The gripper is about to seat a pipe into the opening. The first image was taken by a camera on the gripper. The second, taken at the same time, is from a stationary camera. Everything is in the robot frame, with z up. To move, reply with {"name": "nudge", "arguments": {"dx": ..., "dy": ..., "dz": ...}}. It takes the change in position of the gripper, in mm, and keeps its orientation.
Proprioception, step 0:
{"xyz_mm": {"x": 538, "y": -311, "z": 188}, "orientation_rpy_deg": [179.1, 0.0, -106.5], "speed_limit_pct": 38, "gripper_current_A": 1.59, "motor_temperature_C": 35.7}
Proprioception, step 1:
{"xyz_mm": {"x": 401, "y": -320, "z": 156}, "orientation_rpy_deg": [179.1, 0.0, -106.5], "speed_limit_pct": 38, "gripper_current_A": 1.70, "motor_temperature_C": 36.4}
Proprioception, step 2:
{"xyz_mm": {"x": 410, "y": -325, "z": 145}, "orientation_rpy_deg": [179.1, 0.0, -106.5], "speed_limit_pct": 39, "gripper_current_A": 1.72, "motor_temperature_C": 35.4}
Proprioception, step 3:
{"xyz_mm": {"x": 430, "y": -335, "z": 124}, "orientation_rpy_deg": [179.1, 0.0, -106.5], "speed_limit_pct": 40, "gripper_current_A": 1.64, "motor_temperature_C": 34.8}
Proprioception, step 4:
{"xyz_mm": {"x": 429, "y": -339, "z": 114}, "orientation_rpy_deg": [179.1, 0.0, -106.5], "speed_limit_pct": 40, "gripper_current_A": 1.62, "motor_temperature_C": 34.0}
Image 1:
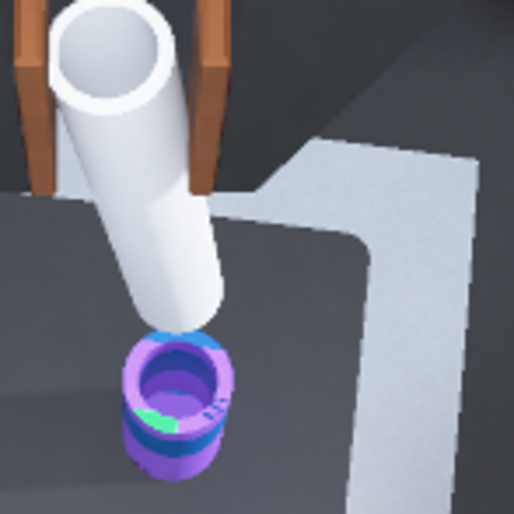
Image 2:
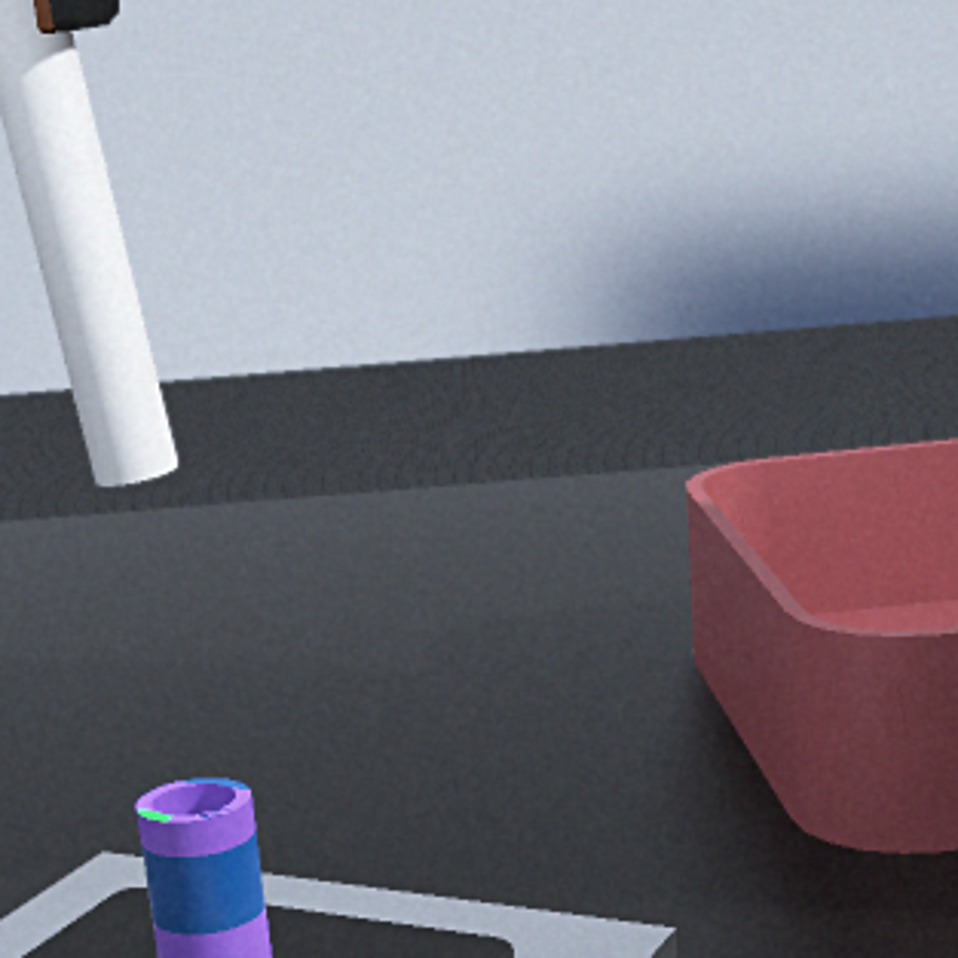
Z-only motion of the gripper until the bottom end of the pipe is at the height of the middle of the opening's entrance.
{"name": "nudge", "arguments": {"dx": 0, "dy": 0, "dz": -36}}
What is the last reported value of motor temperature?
34.0 C
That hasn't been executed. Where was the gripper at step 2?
{"x": 410, "y": -325, "z": 145}
